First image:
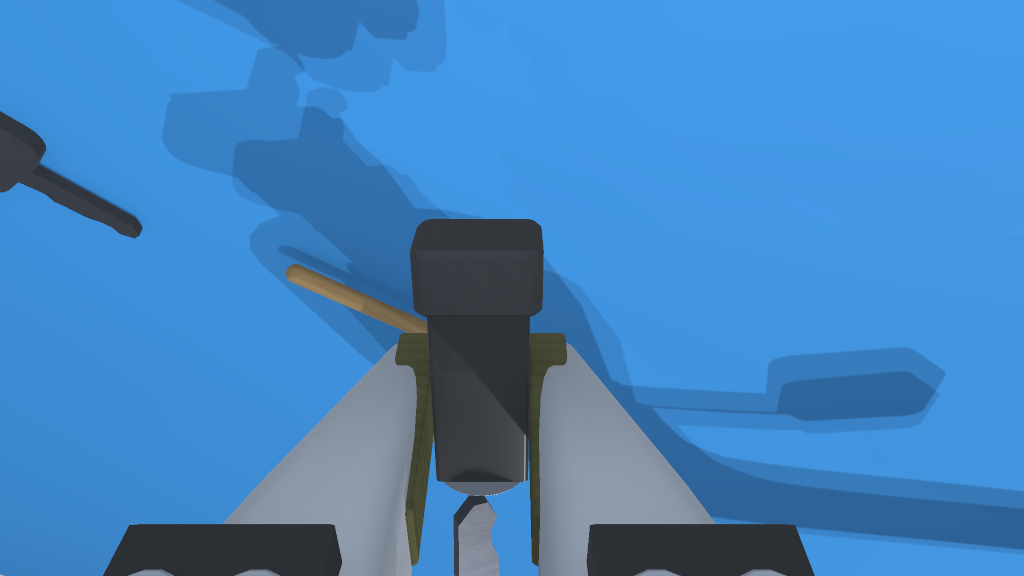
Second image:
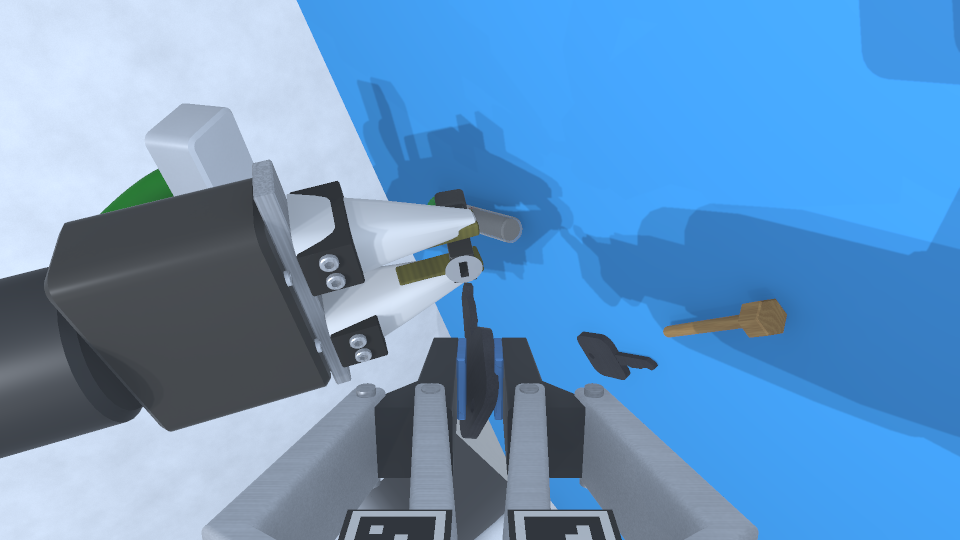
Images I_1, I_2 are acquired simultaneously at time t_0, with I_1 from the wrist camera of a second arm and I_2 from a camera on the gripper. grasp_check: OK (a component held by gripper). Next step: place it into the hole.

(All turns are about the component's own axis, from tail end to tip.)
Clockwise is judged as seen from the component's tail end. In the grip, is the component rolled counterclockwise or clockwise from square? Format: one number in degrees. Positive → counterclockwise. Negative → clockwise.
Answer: -17
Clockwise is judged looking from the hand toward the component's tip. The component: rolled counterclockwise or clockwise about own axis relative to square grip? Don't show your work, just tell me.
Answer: Clockwise
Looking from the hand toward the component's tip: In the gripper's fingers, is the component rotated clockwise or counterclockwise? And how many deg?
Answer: Clockwise, 17°
